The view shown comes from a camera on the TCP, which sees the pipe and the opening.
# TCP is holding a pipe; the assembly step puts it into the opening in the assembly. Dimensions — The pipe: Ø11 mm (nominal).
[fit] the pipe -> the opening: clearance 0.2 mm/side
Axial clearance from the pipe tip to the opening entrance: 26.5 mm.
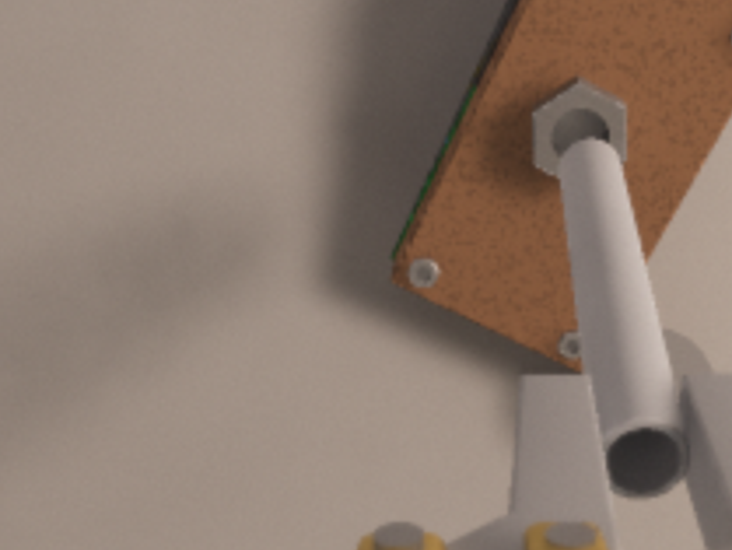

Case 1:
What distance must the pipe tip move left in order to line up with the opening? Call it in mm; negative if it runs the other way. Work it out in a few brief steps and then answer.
Tip at (589, 169), opening at (580, 137)
Gap along the axis ≈ 26.5 mm
Pushed straight in, it lands at (580, 137)
Its miss has a component of 0.0 px left
Scale that way ≈ 5.08 px/mm
Offset = 0.0 / 5.08 = 0.0 mm
Final answer: 0.0
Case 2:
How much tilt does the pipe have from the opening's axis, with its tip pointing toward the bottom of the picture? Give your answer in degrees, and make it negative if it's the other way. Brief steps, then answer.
Tip at (589, 169)
50 mm back along its center line: (610, 281)
If it were straight, that would be at (613, 249)
The difference has a component of 32.7 px toward the bottom of the picture
At about 6.67 px/mm, that's 32.7 / 6.67 = 4.9 mm
Its back end leans asin(4.9 / 50) = 6° that way, so its tip points toward the top of the picture
Final answer: -6
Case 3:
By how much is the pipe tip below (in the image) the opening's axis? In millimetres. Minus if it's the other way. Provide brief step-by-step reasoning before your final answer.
Tip at (589, 169), opening at (580, 137)
Gap along the axis ≈ 26.5 mm
Pushed straight in, it lands at (580, 137)
Its miss has a component of 0.2 px toward the bottom of the picture
Scale that way ≈ 5.16 px/mm
Offset = 0.2 / 5.16 = 0.0 mm
Final answer: 0.0
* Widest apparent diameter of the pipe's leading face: 62 px
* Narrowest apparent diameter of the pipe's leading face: 59 px
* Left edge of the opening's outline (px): (551, 137)
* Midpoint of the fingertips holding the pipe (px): (633, 415)
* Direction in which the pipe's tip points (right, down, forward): [0.02, -0.54, 0.84]
